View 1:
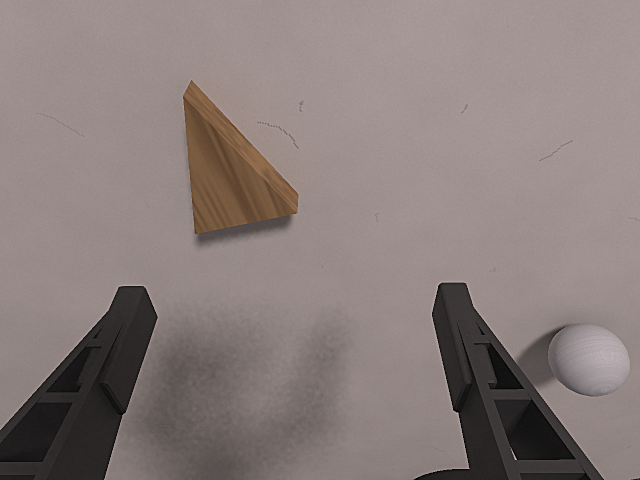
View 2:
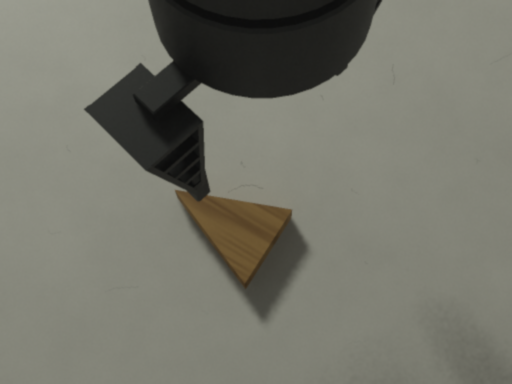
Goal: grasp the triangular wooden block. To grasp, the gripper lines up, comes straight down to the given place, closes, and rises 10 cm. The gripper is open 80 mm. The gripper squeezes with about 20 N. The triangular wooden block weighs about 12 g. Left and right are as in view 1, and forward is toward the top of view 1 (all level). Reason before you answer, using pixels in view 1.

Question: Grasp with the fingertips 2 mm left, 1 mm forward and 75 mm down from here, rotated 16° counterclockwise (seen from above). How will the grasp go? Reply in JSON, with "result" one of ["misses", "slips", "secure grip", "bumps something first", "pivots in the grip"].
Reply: Open fingertips: [207, 180] and [394, 130]
Their height above the table: 6 mm
Way in: a finger hits the triangular wooden block at [194, 178].
Answer: {"result": "bumps something first"}
